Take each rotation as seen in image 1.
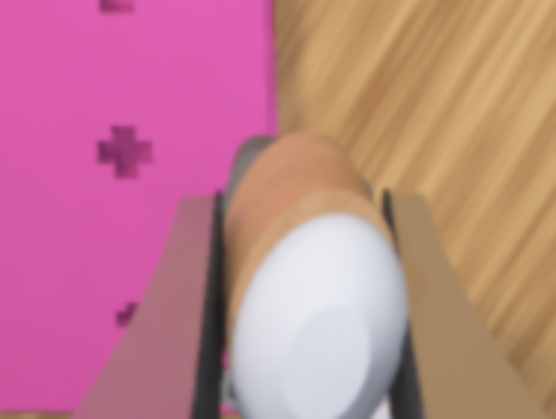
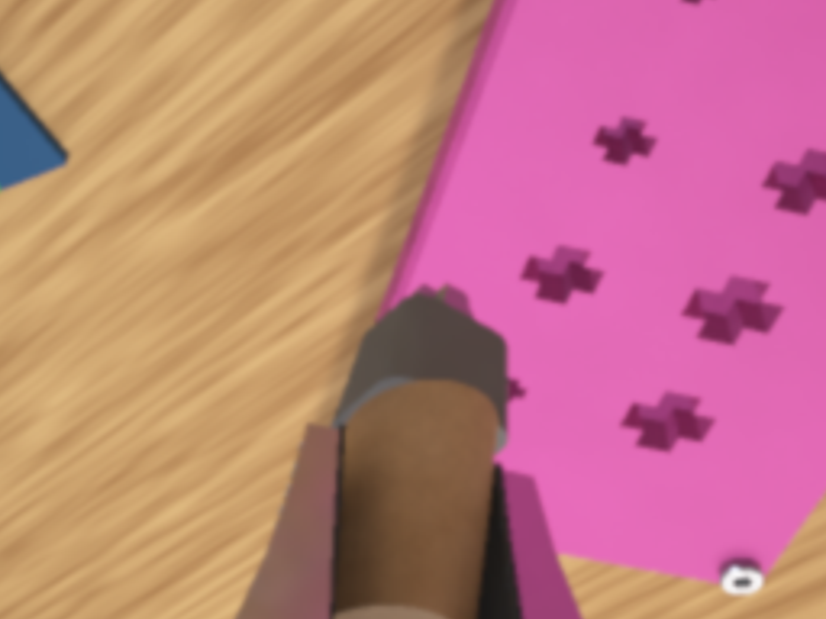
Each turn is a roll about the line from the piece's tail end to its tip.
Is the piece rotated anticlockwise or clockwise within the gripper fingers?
Clockwise
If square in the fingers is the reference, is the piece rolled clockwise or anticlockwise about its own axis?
Clockwise
